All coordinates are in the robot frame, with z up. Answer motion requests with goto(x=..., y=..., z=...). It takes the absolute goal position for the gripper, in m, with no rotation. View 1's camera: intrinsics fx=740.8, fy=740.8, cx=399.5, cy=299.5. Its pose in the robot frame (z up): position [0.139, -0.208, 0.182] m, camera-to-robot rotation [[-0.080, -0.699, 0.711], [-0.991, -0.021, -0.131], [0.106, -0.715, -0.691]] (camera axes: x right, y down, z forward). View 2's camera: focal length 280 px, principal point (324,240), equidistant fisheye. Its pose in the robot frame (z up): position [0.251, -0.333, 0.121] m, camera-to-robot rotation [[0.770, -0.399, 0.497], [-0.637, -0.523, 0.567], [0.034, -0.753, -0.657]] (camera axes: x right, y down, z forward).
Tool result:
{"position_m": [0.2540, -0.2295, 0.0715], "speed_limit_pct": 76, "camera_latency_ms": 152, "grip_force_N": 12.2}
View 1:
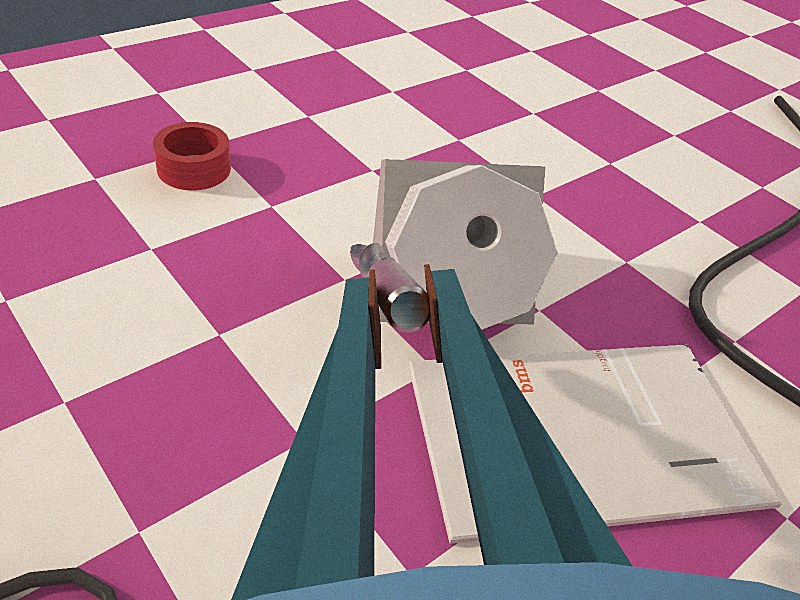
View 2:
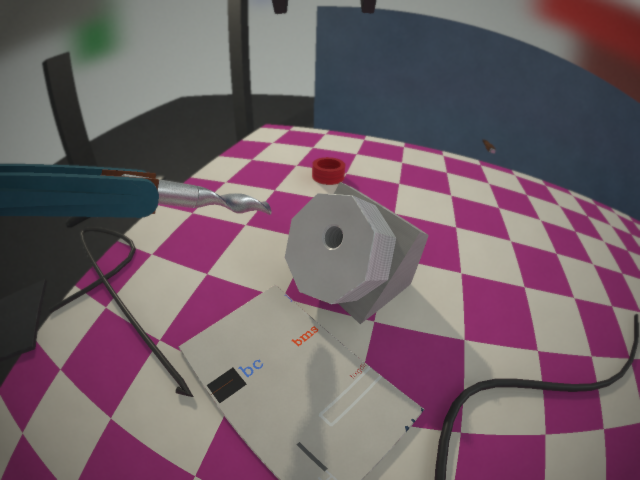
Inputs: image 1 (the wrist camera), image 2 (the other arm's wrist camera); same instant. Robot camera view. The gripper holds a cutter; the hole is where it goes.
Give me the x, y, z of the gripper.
[0.2540, -0.2295, 0.0715]

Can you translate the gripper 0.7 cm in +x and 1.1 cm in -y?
goto(x=0.2610, y=-0.2405, z=0.0715)
